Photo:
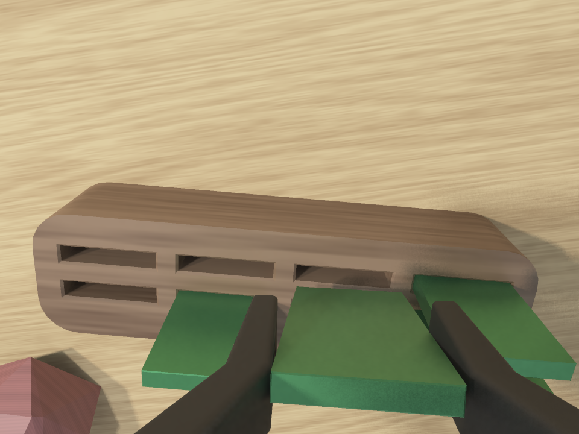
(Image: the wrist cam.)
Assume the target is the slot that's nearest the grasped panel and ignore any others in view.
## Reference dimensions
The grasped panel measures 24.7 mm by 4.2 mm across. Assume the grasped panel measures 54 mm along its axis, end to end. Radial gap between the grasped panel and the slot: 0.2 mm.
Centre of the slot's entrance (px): (343, 277)
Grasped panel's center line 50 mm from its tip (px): (364, 382)
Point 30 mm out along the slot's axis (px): (355, 347)
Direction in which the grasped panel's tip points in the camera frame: [0.09, -0.06, 0.99]
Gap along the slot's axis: 12 mm
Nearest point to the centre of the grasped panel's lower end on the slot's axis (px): (347, 301)
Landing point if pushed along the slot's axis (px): (344, 274)
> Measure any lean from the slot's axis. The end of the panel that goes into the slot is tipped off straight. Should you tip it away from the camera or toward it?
toward
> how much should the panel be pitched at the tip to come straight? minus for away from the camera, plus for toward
+17°
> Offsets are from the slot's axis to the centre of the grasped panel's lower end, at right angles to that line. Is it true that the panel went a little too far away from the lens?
No
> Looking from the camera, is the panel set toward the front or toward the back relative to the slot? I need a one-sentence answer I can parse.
It is set toward the front.
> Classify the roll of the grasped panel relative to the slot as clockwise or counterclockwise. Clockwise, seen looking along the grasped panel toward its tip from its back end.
Counterclockwise
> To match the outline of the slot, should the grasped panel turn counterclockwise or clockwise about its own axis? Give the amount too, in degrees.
Clockwise, 3°
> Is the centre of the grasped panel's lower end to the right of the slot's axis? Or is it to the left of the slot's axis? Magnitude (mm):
0 mm
